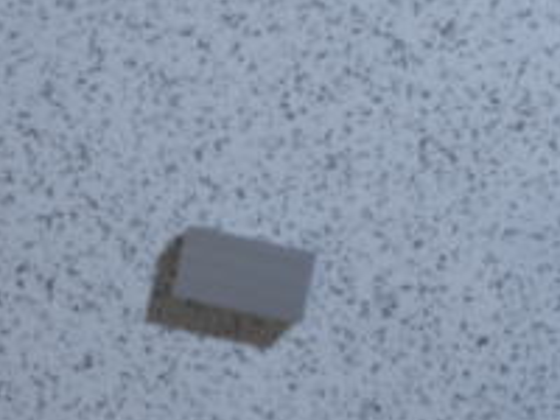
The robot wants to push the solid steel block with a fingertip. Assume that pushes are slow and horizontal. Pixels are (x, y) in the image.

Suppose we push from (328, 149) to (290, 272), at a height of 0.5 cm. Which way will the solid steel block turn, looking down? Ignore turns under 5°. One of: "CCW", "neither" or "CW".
CW
